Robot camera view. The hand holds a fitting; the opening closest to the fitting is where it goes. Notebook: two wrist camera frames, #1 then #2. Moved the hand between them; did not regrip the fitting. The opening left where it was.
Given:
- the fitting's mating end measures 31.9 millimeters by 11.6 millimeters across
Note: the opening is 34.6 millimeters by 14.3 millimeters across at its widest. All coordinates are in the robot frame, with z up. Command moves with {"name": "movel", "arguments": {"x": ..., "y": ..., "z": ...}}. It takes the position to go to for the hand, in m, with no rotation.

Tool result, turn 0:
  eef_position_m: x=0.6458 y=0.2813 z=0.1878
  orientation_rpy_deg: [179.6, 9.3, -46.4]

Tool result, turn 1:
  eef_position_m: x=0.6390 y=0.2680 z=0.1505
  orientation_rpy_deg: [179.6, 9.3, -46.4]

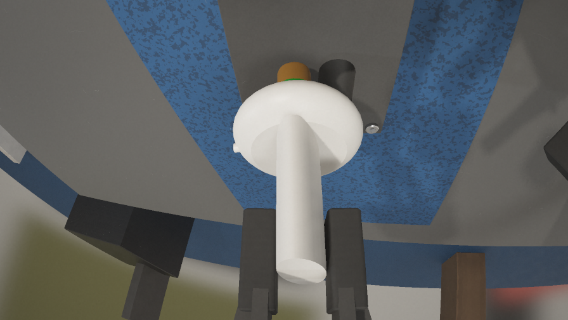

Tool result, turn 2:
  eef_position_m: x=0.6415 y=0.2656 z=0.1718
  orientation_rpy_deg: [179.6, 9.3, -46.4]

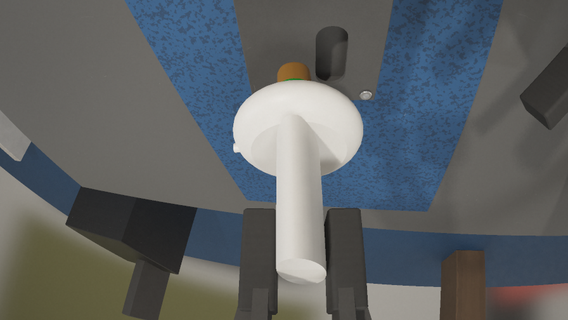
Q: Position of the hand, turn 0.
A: x=0.6458 y=0.2813 z=0.1878
